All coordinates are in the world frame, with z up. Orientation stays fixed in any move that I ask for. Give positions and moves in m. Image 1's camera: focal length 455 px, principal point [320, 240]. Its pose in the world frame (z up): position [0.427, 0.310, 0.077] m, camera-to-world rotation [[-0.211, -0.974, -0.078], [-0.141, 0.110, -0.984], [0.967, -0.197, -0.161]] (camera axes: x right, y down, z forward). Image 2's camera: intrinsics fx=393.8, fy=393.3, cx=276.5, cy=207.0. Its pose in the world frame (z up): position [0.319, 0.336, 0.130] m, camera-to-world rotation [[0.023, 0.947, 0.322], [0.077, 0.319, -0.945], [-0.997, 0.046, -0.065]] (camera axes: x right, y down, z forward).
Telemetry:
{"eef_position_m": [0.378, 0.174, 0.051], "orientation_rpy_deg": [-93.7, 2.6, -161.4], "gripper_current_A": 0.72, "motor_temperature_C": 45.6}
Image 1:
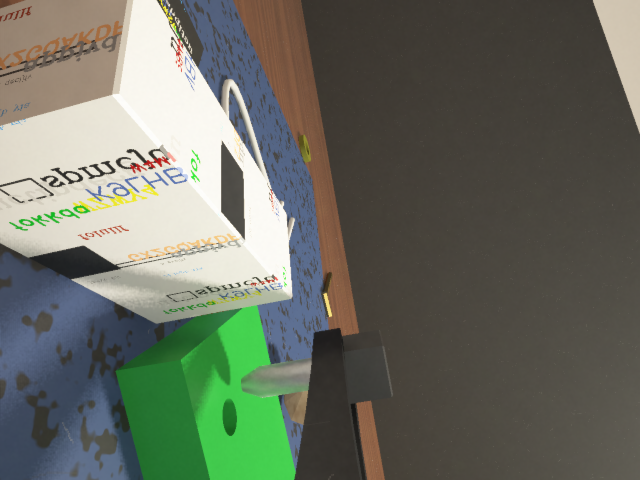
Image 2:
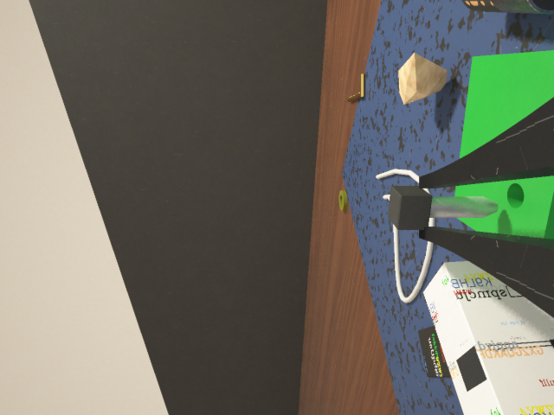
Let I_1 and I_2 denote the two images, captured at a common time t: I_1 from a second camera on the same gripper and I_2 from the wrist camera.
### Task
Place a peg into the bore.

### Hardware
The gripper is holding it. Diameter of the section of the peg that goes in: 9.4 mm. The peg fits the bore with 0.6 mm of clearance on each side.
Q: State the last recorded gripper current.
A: 0.72 A
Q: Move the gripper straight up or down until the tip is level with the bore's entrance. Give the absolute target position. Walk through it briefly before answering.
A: Now at [0.378, 0.174, 0.051]
Move by [0.000, 0.000, -0.004]
x: 0.378 + 0.000 = 0.378
y: 0.174 + 0.000 = 0.174
z: 0.051 - 0.004 = 0.047
Answer: [0.378, 0.174, 0.047]
